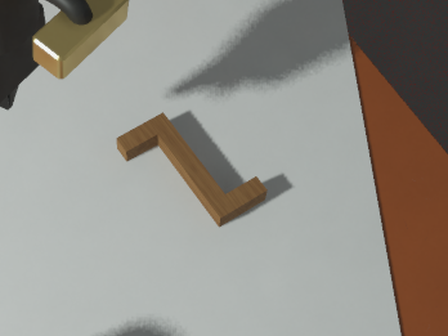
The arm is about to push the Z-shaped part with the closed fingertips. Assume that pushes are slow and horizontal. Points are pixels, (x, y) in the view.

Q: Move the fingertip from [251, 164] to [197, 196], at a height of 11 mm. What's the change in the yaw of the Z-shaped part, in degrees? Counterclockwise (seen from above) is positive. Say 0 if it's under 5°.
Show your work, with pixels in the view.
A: In the view, it goes mostly left.
The center of mass is at [190, 168].
The push's line passes below the center of mass.
Pushing left, below the center of mass, turns it clockwise.
Answer: -20
